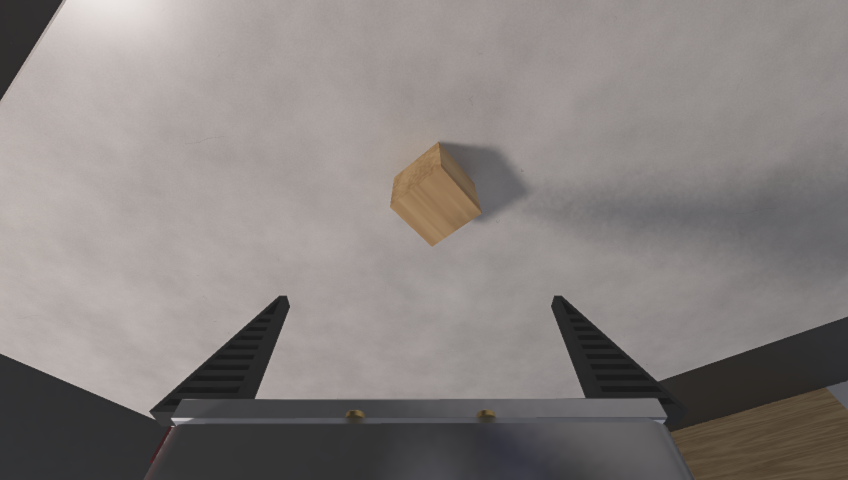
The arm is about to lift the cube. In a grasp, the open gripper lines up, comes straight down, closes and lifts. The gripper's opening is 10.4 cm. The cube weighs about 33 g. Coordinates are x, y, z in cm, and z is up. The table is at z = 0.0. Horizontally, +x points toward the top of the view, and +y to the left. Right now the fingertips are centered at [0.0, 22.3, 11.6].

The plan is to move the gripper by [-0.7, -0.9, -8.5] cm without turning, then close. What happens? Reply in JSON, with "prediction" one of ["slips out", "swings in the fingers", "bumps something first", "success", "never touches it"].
{"prediction": "success"}
